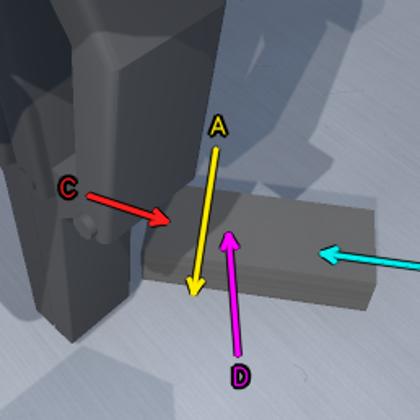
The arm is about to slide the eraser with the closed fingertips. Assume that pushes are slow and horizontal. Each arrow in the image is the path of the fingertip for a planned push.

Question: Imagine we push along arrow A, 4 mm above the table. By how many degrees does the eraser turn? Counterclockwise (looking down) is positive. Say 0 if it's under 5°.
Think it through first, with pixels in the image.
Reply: The push goes from (216, 149) to (193, 292).
In the image, it goes mostly down.
The center of mass is at (258, 244). Projected to the push's height, it's at (257, 248).
The push's line passes left of the center of mass.
Pushing down, left of the center of mass, turns it counterclockwise.
Answer: 55
